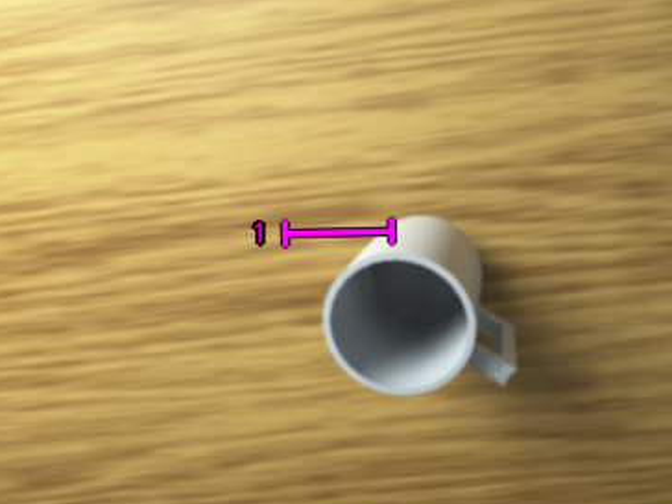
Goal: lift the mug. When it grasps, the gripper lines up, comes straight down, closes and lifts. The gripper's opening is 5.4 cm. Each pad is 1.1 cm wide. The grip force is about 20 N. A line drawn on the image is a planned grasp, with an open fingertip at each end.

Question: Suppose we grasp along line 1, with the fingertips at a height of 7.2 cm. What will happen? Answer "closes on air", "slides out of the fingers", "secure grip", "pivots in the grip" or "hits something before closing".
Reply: hits something before closing
